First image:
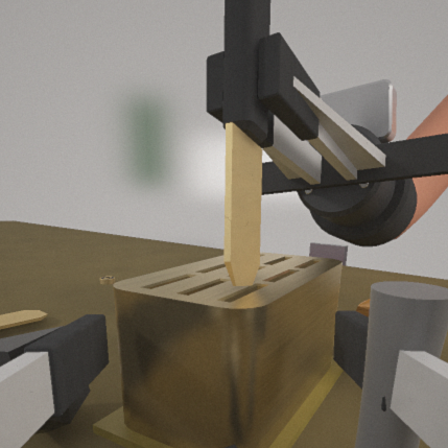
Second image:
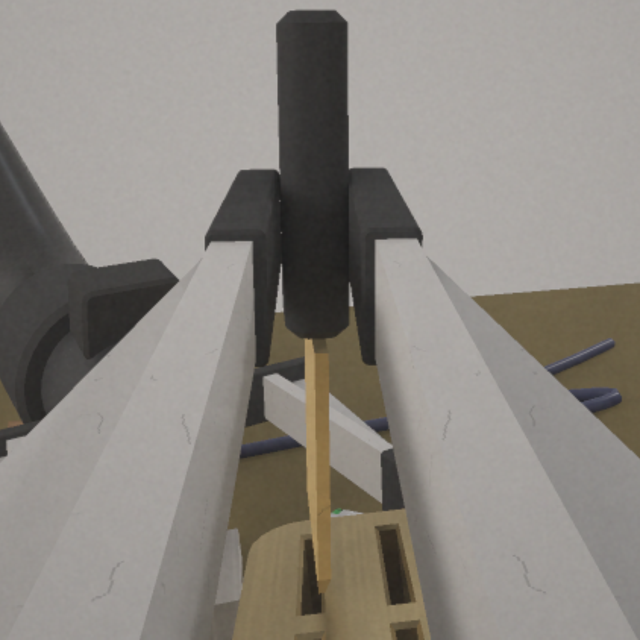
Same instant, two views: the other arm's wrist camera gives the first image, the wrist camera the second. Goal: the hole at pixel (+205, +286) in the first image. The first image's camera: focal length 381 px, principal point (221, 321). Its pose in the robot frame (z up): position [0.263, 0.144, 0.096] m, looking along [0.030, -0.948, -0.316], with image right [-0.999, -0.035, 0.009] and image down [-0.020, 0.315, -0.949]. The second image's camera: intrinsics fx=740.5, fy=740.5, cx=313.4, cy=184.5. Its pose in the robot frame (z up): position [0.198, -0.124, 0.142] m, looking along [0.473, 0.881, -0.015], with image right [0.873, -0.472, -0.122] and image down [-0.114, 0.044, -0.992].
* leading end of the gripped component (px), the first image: (243, 285)
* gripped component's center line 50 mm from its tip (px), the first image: (245, 141)
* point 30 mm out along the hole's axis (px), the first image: (205, 203)
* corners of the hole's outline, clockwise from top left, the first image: (179, 293), (220, 278), (228, 279), (187, 294)
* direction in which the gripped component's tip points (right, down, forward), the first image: [-0.01, 0.99, 0.11]
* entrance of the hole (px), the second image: (393, 560)
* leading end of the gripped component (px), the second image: (318, 565)
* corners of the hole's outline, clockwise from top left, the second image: (378, 527), (395, 525), (411, 600), (390, 602)
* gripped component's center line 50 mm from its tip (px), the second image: (315, 329)
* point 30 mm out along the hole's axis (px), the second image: (375, 413)
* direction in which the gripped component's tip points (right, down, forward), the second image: [0.01, 0.98, 0.20]
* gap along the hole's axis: 1.6 mm
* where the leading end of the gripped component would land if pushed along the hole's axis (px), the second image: (319, 573)
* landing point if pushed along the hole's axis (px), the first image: (242, 290)

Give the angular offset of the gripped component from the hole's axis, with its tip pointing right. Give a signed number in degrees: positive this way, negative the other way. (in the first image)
-0.1

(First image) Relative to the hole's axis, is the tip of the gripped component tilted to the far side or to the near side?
near side

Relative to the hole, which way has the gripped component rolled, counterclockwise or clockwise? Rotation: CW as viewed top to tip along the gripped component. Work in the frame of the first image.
counterclockwise

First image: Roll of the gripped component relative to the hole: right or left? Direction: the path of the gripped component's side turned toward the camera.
right

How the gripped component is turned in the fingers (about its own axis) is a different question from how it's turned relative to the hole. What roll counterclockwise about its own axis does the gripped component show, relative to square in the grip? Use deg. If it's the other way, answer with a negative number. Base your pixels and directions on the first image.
4.3

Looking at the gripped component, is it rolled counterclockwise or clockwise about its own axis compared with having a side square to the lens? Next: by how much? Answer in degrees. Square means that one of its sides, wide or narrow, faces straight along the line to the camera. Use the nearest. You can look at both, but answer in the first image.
clockwise, 23.1°

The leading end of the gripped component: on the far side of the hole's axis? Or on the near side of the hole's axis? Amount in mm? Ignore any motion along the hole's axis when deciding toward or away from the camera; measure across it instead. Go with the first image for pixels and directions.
near side, 6.0 mm

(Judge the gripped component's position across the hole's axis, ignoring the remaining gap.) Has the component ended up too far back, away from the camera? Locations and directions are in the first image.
No

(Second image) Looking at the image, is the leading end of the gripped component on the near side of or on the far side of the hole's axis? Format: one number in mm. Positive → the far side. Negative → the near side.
-1.5

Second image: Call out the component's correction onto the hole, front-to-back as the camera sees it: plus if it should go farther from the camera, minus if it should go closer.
+1.5 mm
